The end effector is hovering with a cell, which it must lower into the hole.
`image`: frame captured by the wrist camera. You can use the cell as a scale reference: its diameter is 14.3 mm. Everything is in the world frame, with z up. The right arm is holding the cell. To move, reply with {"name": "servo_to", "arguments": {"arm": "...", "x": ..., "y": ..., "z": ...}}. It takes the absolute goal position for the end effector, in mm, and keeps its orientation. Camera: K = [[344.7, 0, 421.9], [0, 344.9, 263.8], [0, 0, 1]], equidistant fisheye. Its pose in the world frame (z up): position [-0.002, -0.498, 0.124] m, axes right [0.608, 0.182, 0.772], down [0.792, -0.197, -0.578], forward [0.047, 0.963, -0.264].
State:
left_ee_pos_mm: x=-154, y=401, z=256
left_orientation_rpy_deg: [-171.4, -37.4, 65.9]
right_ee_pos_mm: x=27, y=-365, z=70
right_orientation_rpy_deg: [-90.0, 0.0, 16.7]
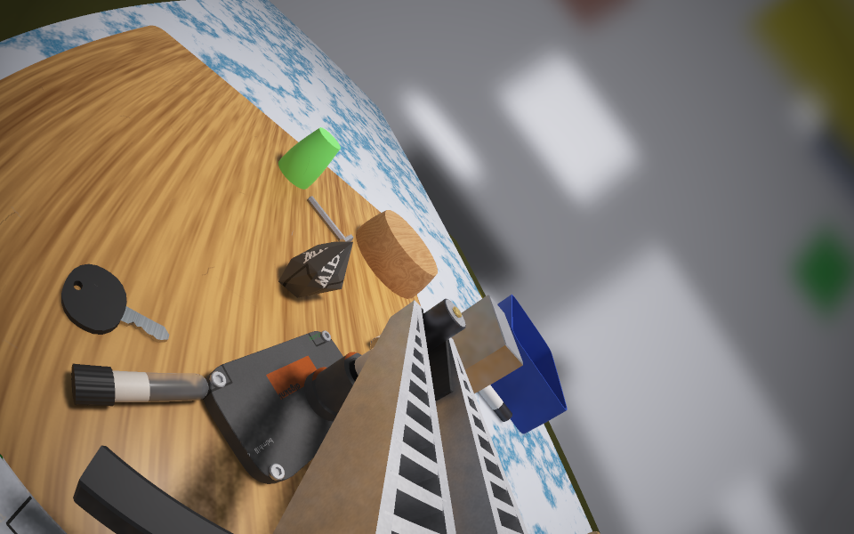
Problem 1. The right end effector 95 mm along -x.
{"name": "servo_to", "arguments": {"arm": "right", "x": -68, "y": -365, "z": 70}}
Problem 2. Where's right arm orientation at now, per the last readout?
[-90.0, 0.0, 16.7]
